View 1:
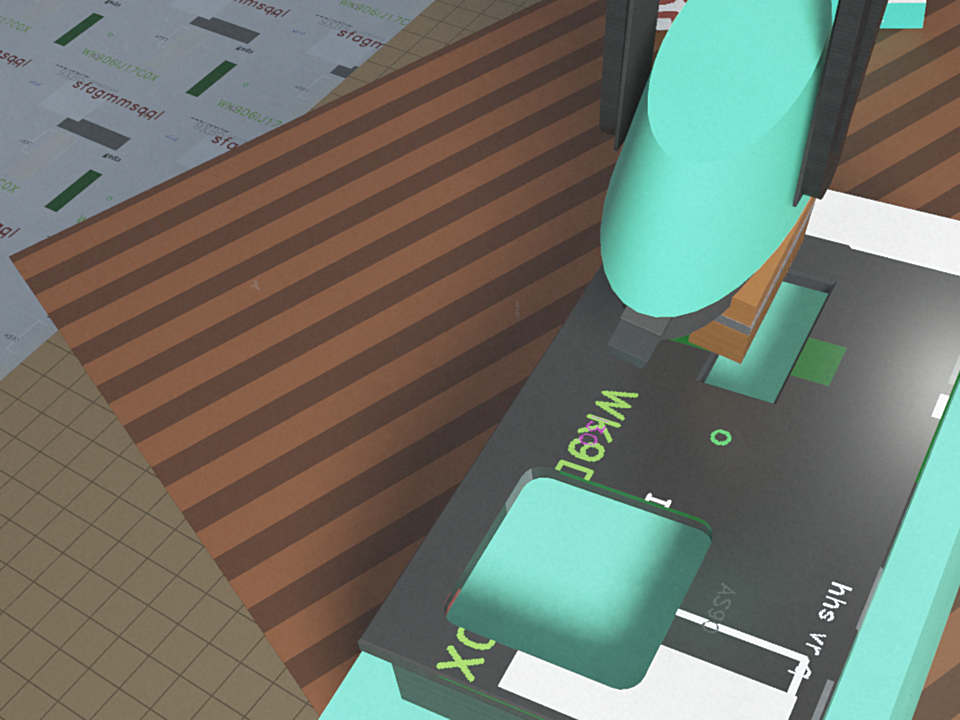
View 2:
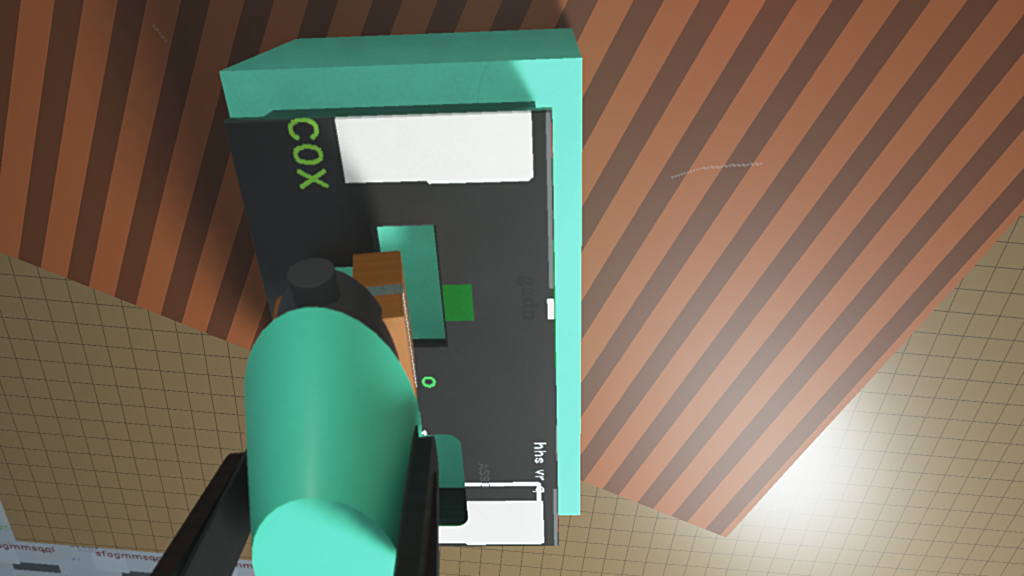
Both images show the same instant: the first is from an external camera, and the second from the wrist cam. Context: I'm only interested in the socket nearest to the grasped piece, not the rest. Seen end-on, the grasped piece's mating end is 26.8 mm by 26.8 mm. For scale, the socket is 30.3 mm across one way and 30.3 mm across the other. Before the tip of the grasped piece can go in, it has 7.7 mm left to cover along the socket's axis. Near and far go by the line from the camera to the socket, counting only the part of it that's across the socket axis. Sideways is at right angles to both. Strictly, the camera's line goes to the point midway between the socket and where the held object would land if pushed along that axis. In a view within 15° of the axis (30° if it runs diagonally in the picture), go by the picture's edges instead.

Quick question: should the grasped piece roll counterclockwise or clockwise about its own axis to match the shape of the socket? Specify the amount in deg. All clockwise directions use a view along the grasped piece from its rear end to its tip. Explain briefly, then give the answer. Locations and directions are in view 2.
Across its tip, its midline runs from (284, 309) to (404, 296)
Matched to the socket, that would run from (284, 310) to (403, 295)
So it's rolled about 2° clockwise
Answer: 2° counterclockwise

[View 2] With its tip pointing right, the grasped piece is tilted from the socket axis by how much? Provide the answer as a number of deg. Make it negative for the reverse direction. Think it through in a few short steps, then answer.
Tip at (344, 303)
50 mm back along its center line: (334, 507)
If it were straight, that would be at (258, 464)
The difference has a component of 88.5 px right
At about 6.54 px/mm, that's 88.5 / 6.54 = 13.5 mm
Its rear end leans asin(13.5 / 50) = 16° that way, so its tip points left
Answer: -16

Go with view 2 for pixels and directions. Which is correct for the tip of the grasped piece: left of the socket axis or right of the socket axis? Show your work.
Tip at (344, 303), socket at (373, 289)
Gap along the axis ≈ 7.7 mm
Pushed straight in, it lands at (353, 286)
Its miss has a component of 19.4 px left
Scale that way ≈ 4.5 px/mm
Offset = 19.4 / 4.5 = 4.3 mm
Answer: left

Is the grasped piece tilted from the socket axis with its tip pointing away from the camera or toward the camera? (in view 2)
toward
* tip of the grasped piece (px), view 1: (699, 274)
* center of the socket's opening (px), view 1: (721, 316)
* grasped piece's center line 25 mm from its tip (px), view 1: (714, 195)
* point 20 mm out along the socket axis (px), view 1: (722, 232)
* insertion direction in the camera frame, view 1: [0.11, 0.68, 0.73]
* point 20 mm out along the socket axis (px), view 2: (351, 336)
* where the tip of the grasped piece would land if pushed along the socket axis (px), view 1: (699, 306)

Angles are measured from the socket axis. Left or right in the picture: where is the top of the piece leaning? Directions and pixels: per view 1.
Right

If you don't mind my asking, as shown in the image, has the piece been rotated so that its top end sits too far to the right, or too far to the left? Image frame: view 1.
Its top end sits 5° too far to the right.
